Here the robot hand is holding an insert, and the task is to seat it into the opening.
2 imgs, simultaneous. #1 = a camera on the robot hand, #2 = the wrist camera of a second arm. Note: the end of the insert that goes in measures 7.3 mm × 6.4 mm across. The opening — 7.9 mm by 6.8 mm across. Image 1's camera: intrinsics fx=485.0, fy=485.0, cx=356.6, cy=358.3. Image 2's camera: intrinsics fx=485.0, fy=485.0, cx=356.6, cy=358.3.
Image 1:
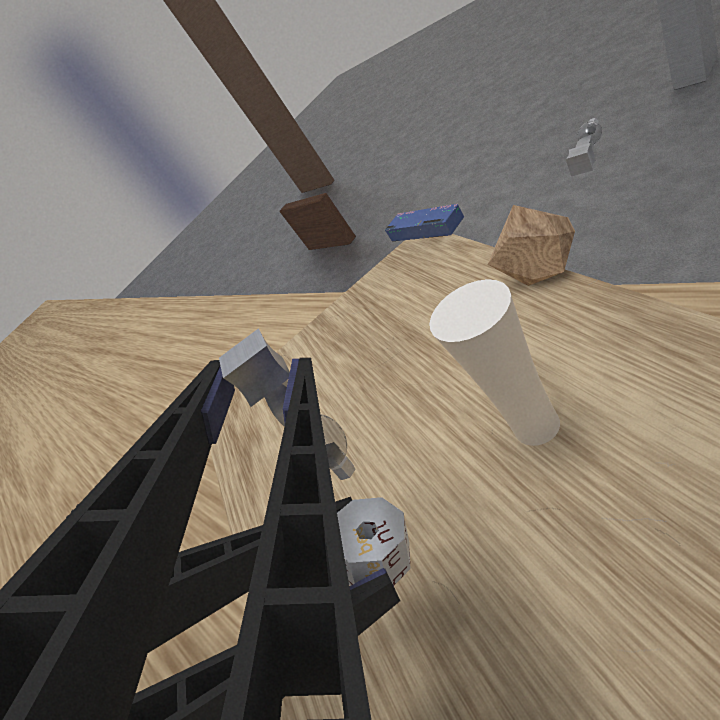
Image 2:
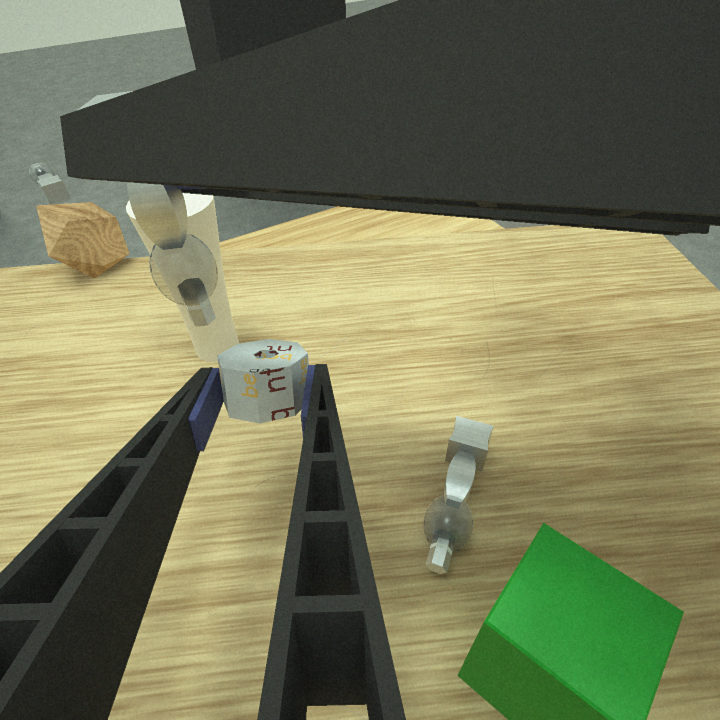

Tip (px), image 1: (347, 471)
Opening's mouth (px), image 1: (367, 530)
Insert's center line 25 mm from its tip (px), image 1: (306, 426)
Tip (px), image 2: (203, 319)
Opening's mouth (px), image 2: (266, 353)
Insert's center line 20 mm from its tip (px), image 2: (180, 259)
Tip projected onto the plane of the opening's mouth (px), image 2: (209, 354)
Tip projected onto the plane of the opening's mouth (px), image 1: (352, 493)

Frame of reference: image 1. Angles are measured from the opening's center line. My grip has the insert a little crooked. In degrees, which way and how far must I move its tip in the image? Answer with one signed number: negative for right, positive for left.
21°

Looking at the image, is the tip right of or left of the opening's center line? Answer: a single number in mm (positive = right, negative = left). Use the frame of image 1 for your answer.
-2

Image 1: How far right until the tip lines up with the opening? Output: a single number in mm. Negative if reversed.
2

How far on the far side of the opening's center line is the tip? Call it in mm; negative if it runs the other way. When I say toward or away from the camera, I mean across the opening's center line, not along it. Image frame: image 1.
17

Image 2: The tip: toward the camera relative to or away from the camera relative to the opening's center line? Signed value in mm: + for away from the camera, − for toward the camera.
5

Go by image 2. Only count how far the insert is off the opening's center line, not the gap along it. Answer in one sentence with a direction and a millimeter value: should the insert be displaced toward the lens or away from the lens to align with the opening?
It should be displaced 5 mm toward the lens.
